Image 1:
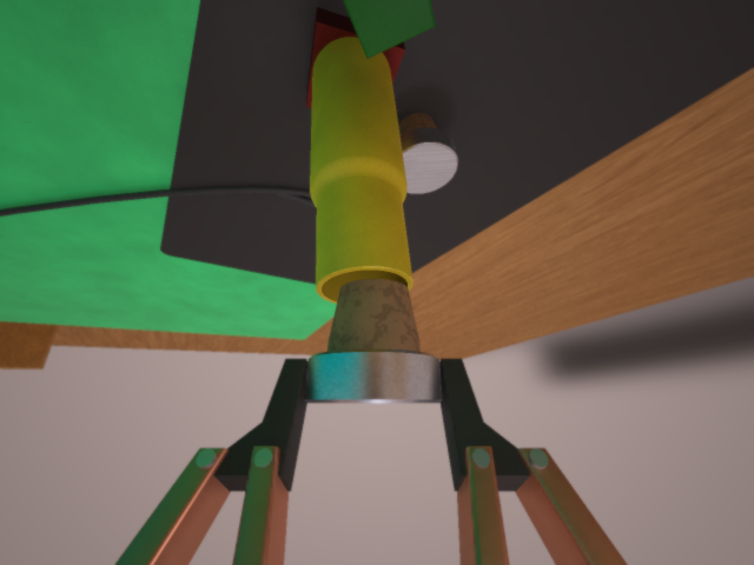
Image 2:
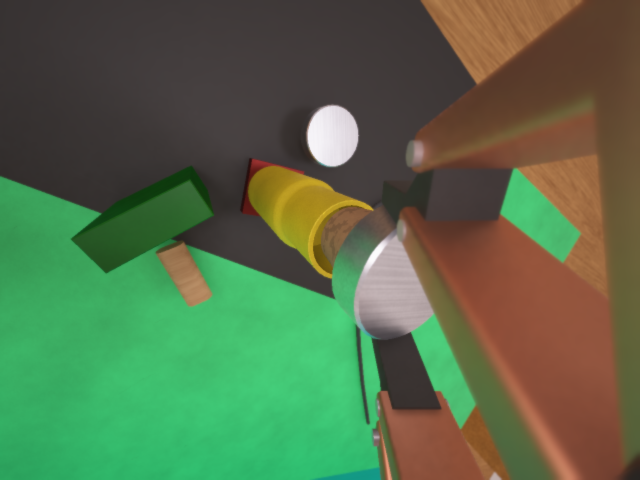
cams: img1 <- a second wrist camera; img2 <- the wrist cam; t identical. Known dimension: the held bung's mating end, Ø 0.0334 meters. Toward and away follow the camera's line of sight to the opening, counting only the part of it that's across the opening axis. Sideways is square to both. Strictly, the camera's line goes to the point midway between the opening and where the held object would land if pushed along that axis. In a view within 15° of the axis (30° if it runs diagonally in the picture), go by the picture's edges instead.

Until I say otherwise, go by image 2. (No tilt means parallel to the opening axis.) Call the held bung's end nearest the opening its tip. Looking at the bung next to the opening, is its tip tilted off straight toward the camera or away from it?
Its tip is tilted off toward the camera.
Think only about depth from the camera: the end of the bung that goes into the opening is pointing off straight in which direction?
Toward the camera
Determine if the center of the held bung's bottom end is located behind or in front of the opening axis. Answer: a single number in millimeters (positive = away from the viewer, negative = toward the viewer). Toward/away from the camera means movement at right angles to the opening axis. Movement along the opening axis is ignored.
-2.9
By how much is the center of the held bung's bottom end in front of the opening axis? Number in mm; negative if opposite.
2.9
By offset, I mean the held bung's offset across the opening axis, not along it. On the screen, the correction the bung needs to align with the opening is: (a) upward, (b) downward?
(b) downward
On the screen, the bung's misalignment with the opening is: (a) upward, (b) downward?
(a) upward
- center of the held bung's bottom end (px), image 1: (374, 291)
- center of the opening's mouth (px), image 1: (364, 289)
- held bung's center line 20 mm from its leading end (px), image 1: (374, 342)
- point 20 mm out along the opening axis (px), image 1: (368, 338)
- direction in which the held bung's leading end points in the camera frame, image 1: [0.00, -0.93, 0.37]
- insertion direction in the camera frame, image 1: [-0.07, -0.90, 0.42]
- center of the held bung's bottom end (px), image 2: (347, 235)
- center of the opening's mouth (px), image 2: (347, 241)
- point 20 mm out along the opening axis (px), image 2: (372, 258)
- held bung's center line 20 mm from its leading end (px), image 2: (375, 254)
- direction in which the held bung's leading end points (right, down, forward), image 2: [-0.46, -0.37, 0.80]
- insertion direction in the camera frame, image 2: [-0.41, -0.32, 0.86]
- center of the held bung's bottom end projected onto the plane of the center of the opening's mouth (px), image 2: (345, 234)
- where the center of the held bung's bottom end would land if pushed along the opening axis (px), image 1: (374, 287)
